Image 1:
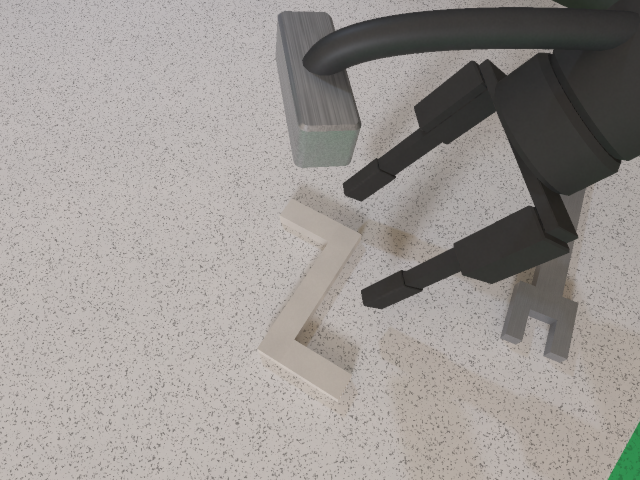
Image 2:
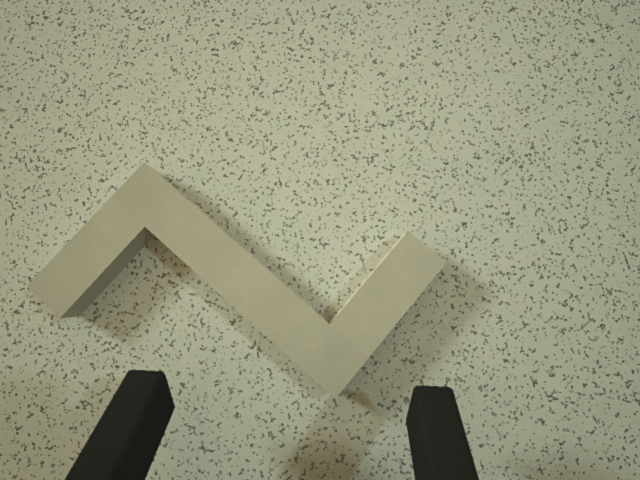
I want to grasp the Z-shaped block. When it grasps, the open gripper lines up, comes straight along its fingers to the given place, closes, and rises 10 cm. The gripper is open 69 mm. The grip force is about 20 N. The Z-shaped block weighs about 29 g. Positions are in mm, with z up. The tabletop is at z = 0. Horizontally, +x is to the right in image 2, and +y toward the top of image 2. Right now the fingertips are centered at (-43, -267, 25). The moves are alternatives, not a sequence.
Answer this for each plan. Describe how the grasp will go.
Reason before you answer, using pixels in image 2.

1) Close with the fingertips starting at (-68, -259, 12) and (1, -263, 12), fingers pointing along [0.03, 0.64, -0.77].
Open fingertips: (217, 362) and (431, 374)
Their height above the table: 12 mm
Way in: clear.
The fingers overlap it by 3 mm from their tips.
They meet a corner or a slope.
That's too steep for friction to hold.
Answer: It slips out of the fingers as they lift.

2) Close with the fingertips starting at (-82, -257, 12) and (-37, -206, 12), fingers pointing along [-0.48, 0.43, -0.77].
Open fingertips: (172, 355) and (313, 200)
Their height above the table: 12 mm
Way in: clear.
The fingers overlap it by 3 mm from their tips.
Width at the pads: 16 mm
Once gripped, the pads press on it head-on.
Weight: about 29 g
Center of mass: (238, 275)
The pads can hold that.
Answer: It's held firmly, and lifts cleanly.

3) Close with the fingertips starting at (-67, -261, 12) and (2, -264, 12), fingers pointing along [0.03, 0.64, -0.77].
Open fingertips: (218, 367) and (432, 378)
Their height above the table: 12 mm
Way in: clear.
The fingers overlap it by 4 mm from their tips.
They meet a corner or a slope.
That's too steep for friction to hold.
Answer: It slips out of the fingers as they lift.

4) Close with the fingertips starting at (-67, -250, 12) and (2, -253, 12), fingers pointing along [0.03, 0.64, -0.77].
Open fingertips: (220, 332) and (432, 343)
Their height above the table: 12 mm
Way in: clear.
The fingers overlap it by 3 mm from their tips.
They meet a corner or a slope.
That's too steep for friction to hold.
Answer: It slips out of the fingers as they lift.

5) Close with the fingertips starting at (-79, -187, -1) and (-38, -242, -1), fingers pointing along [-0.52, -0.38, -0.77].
Open fingertips: (204, 162) and (309, 307)
Their height above the table: -1 mm
Way in: a finger hits the Z-shaped block at (370, 295).
Answer: A finger hits the Z-shaped block on the way in.
